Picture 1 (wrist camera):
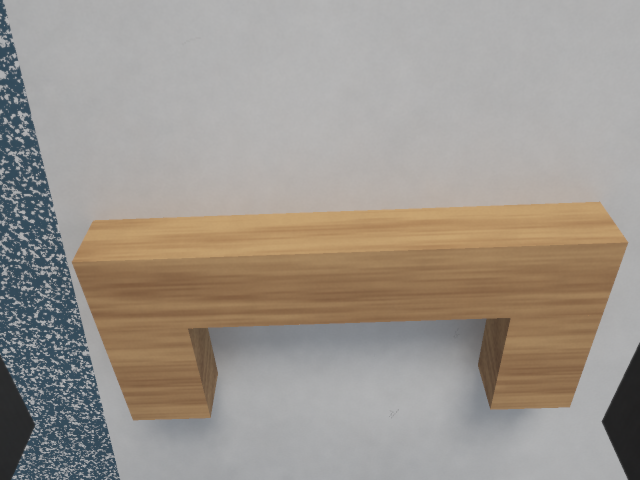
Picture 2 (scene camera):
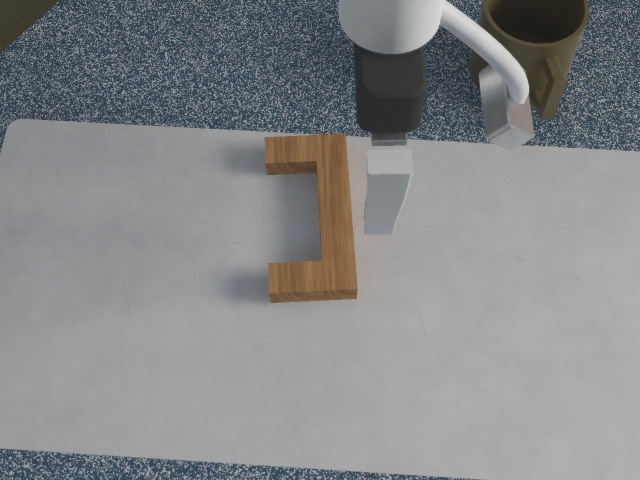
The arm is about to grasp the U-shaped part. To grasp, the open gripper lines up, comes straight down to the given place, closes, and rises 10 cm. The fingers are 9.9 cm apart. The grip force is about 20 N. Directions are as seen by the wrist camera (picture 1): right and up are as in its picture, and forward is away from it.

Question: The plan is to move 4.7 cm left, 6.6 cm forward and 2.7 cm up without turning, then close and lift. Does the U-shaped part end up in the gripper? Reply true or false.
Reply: false
